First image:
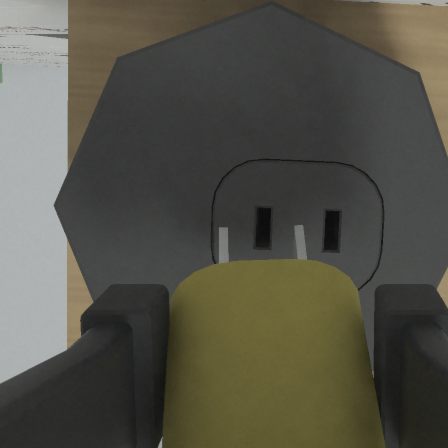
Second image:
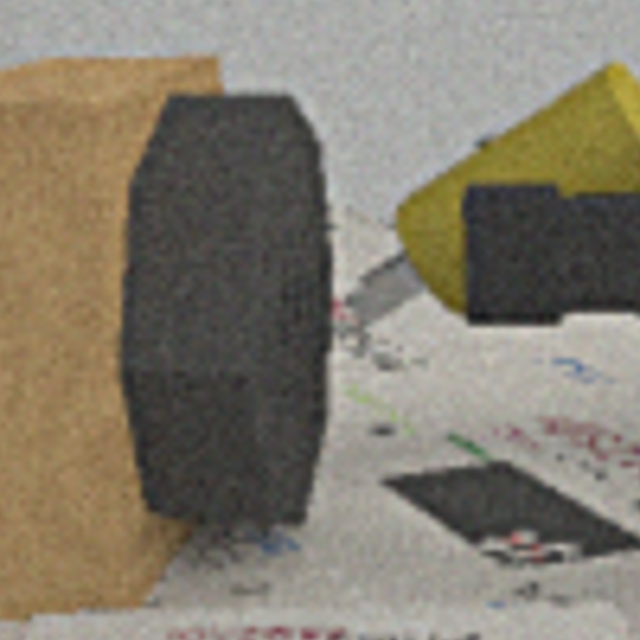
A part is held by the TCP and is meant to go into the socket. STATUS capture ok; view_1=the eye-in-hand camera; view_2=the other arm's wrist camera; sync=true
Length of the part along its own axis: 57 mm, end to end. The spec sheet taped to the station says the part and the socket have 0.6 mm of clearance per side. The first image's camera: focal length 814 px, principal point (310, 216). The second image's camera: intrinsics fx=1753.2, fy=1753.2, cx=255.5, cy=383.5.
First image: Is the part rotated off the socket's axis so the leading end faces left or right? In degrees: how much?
left, 3.6°

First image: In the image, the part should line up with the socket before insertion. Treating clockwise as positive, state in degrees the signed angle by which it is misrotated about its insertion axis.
-2.5°

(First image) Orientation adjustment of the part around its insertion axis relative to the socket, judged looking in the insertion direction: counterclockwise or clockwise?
clockwise

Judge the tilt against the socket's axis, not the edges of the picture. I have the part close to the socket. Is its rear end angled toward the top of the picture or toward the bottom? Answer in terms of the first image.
Bottom

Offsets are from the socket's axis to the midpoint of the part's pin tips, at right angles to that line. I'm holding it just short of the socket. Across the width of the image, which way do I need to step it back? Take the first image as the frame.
To the right.

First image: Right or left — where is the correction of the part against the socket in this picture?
Right
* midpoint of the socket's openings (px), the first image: (297, 229)
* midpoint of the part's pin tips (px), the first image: (261, 238)
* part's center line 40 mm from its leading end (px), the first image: (273, 441)
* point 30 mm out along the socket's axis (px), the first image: (300, 262)
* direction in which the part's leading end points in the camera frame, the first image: [-0.09, -0.67, 0.74]
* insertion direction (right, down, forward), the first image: [-0.03, -0.15, 0.99]
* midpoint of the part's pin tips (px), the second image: (360, 303)
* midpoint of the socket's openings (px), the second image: (292, 311)
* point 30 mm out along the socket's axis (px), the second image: (470, 313)
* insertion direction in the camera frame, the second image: [-0.98, -0.02, 0.20]
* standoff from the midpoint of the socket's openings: 1.07 cm
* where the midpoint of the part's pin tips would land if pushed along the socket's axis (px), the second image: (299, 302)
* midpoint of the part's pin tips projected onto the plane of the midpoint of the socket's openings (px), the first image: (262, 228)
